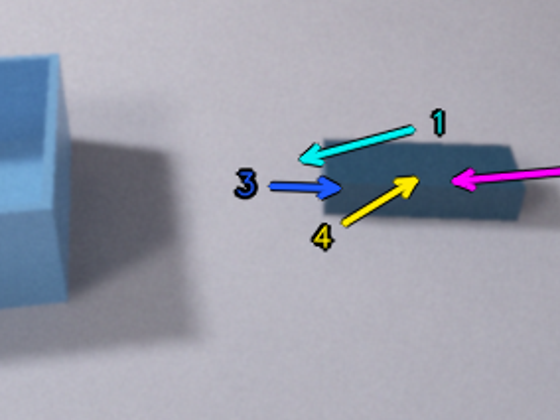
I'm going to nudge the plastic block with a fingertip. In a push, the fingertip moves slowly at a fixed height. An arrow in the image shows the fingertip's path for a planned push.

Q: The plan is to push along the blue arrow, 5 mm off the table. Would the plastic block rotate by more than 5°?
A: No
